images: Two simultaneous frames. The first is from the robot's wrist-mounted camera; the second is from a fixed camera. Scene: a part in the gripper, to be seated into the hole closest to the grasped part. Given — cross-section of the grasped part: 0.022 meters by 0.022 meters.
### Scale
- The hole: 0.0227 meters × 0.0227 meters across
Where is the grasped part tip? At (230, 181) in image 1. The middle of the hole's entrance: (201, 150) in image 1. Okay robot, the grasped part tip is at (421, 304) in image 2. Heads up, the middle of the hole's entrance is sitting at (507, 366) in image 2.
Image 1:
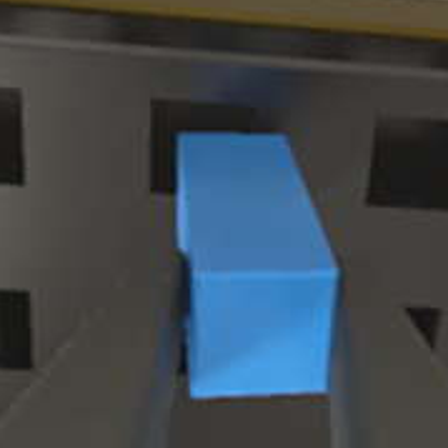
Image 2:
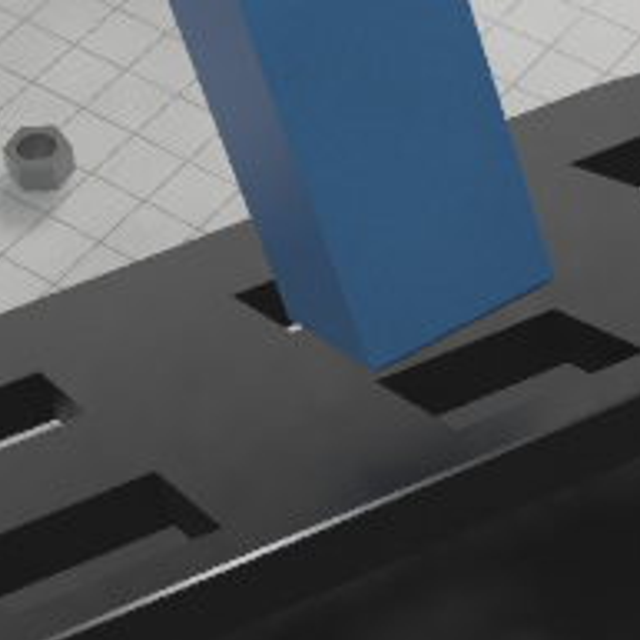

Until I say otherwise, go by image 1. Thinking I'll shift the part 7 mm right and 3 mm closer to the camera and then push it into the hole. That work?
Not yet. That move goes the wrong way. Swing the part's back end 5 degrees left and 3 degrees farther from the camera, pivoting on its tip. Move the part 7 mm left and 3 mm closer to the camera. Then slide it straight in.
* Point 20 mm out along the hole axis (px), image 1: (198, 188)
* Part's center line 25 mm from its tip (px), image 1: (240, 229)
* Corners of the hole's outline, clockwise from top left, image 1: (150, 97), (256, 105), (250, 199), (148, 193)
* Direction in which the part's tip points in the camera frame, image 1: [-0.21, -0.41, 0.89]
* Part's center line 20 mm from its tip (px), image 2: (359, 128)
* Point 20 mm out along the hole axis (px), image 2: (461, 186)
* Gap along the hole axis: 9 mm
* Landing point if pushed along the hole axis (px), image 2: (442, 381)
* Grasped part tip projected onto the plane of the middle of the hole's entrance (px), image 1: (230, 165)
